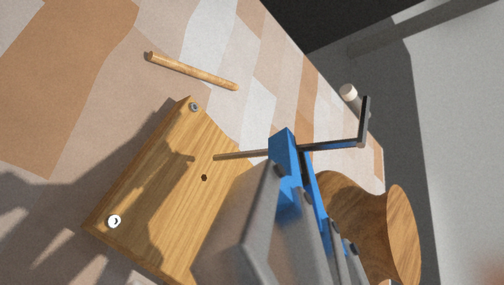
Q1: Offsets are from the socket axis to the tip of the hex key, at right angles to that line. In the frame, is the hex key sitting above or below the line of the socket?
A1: Above
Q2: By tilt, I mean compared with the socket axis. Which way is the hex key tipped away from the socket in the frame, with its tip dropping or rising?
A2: rising
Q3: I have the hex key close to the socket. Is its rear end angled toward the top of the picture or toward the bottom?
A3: Bottom
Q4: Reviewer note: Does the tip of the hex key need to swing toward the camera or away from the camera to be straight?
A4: The tip needs to swing 5° away from the camera.
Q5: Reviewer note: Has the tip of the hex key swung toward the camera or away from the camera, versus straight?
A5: The tip has swung 5° toward the camera.
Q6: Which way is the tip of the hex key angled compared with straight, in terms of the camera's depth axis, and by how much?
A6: Toward the camera, 5°
